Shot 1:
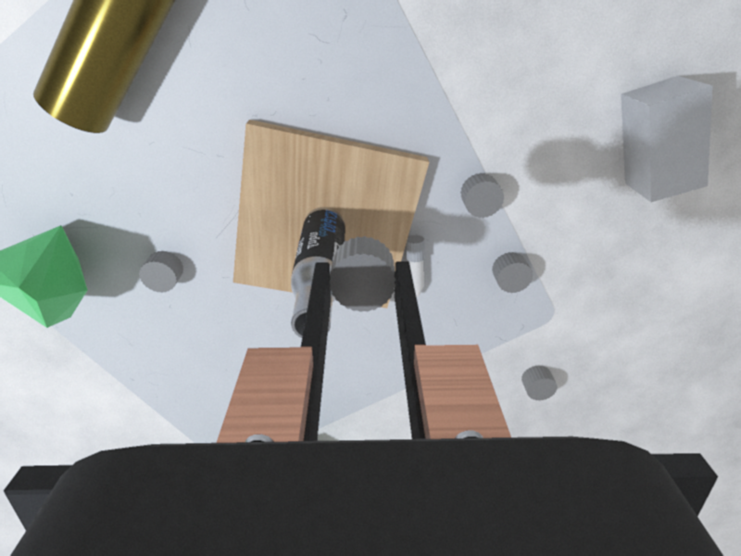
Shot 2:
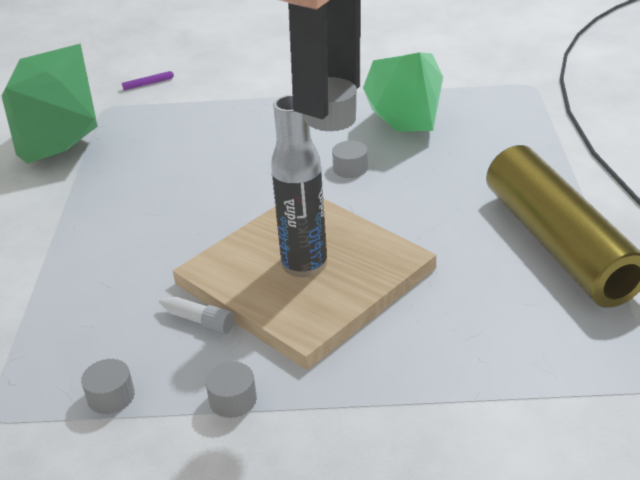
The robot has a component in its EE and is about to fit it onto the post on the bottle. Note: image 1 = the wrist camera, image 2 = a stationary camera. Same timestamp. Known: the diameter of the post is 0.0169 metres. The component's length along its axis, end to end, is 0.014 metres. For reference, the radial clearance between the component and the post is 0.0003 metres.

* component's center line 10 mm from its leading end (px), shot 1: [362, 277]
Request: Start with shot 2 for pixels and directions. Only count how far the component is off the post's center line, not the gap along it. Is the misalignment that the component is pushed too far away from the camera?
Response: No
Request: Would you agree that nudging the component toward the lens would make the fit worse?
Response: Yes
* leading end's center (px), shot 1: [363, 264]
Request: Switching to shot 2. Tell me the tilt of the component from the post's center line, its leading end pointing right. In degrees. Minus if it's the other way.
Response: -3
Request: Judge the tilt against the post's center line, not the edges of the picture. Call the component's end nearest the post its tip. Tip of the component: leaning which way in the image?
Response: Left
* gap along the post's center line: 12.2 mm
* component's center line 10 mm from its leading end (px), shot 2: [330, 98]
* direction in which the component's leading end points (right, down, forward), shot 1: [0.00, -0.48, 0.88]
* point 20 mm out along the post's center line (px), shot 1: [306, 356]
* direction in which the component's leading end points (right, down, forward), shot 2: [0.00, 0.80, 0.60]
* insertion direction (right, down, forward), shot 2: [0.05, 0.80, 0.60]
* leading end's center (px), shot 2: [330, 118]
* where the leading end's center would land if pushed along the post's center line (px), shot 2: [331, 142]
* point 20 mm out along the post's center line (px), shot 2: [287, 64]
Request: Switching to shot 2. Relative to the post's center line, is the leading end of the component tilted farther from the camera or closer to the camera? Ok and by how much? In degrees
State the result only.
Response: 0 degrees
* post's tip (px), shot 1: [310, 325]
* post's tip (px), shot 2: [290, 102]
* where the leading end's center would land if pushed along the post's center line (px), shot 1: [362, 249]
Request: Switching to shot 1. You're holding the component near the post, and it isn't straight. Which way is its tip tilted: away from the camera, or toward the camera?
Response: away
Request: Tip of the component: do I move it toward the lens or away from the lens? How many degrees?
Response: Toward the lens, 3°
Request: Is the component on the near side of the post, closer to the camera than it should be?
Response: Yes
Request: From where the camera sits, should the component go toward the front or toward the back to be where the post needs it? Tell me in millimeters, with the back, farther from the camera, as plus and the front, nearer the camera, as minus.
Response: +38.3 mm
